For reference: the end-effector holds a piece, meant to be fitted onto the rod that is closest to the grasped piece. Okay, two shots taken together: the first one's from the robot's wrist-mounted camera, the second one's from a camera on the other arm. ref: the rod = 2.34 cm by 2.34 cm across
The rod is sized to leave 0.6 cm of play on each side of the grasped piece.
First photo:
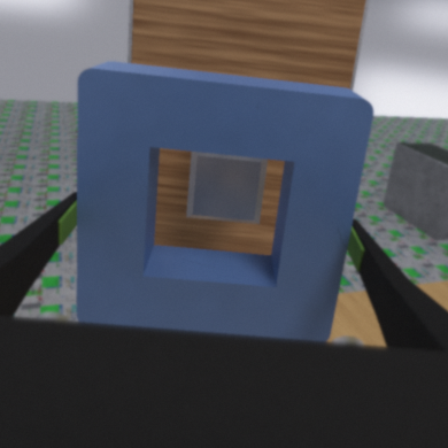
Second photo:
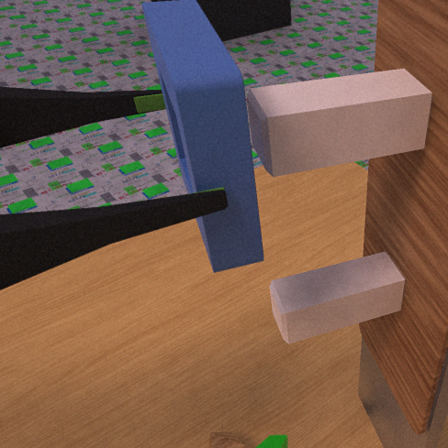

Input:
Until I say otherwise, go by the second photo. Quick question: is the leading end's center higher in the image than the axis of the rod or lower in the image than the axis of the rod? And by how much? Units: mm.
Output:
higher, 2 mm

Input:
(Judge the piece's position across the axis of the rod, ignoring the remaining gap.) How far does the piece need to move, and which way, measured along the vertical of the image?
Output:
2 mm toward the bottom

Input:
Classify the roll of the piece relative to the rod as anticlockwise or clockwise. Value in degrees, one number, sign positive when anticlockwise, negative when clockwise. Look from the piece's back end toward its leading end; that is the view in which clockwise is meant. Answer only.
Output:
0

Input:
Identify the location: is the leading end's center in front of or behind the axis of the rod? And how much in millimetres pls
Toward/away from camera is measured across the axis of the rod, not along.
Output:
behind, 1 mm

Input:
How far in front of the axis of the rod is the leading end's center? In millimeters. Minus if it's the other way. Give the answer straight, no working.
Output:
-1

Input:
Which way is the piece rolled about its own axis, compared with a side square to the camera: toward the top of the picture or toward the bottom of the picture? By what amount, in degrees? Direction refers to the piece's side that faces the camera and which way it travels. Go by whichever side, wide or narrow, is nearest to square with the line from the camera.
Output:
down, 28 degrees
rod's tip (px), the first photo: x=226, y=188
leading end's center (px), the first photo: x=218, y=195
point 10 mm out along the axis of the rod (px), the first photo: x=225, y=201
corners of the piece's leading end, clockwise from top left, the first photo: x=98, y=59, x=358, y=89, x=317, y=308, x=94, y=290
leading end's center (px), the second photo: x=230, y=132
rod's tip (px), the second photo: x=256, y=133
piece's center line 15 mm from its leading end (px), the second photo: x=187, y=138
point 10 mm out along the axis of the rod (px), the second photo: x=228, y=138
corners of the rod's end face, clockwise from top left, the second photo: x=246, y=96, x=260, y=121, x=265, y=170, x=252, y=144
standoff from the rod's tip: 9 mm
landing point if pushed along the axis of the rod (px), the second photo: x=254, y=128
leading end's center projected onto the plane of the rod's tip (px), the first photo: x=219, y=185

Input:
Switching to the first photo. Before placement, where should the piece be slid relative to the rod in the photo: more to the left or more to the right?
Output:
It should be slid more to the right.
